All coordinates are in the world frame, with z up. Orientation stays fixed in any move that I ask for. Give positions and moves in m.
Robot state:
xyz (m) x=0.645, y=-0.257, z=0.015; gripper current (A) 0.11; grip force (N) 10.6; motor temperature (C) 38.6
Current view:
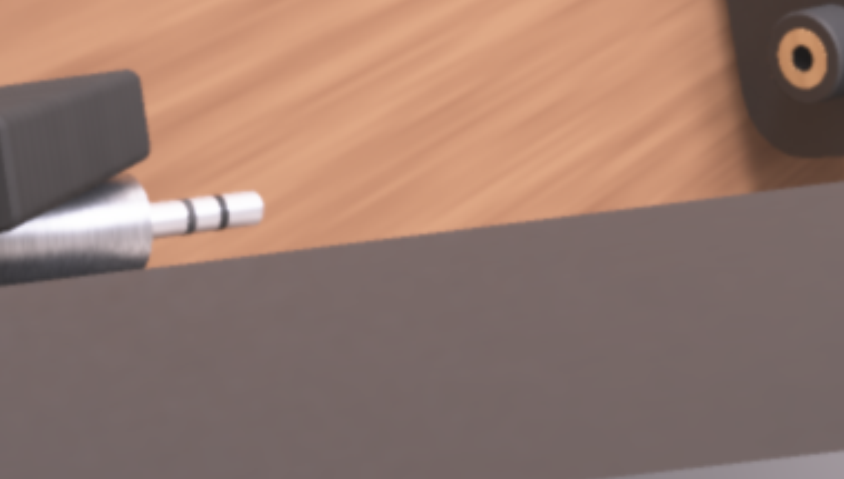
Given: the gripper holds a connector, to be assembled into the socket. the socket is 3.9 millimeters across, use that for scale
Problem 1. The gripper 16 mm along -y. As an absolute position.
x=0.645, y=-0.273, z=0.015
